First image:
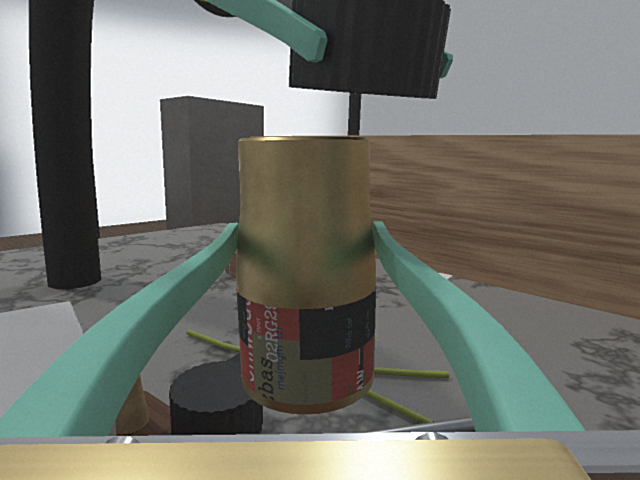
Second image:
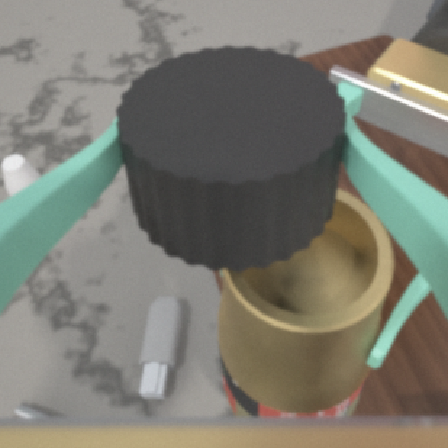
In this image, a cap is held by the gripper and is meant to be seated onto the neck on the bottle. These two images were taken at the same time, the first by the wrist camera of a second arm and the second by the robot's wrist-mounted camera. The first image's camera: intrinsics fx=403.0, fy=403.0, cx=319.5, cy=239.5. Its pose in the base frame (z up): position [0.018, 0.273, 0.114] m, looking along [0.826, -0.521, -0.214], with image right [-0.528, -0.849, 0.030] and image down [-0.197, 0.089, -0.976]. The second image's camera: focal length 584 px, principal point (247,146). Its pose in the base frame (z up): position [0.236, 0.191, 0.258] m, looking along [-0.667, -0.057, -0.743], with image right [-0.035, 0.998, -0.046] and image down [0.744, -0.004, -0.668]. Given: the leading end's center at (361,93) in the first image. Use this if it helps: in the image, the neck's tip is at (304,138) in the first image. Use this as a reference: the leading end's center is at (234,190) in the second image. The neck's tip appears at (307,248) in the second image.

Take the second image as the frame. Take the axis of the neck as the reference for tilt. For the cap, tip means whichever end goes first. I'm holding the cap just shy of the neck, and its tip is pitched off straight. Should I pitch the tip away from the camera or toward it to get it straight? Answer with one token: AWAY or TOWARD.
AWAY
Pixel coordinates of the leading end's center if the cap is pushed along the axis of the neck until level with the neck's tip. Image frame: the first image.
(360,138)
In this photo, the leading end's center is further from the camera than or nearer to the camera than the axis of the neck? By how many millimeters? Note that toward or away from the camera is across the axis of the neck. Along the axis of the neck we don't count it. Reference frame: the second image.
further, 7.1 mm
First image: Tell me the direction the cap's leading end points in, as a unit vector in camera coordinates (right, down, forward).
[-0.07, 0.94, 0.34]
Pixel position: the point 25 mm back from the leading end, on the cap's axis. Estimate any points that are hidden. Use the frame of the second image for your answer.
(231,114)
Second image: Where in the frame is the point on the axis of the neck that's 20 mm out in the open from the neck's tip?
(312,206)
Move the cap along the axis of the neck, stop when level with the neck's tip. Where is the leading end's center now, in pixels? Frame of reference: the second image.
(235,223)
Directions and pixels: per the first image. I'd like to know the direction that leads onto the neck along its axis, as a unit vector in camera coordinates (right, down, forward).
[0.01, 0.98, 0.22]
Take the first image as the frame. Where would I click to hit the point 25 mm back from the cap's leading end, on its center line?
(369,16)
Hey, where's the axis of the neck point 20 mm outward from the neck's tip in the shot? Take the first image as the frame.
(303,80)
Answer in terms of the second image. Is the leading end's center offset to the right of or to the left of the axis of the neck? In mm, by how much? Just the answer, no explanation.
left, 20.2 mm
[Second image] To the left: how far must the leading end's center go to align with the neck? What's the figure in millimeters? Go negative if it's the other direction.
-20.2
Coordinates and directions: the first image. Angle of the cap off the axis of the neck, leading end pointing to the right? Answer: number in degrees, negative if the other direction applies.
-5
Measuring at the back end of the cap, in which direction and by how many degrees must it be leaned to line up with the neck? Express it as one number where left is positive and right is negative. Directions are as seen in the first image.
+5°
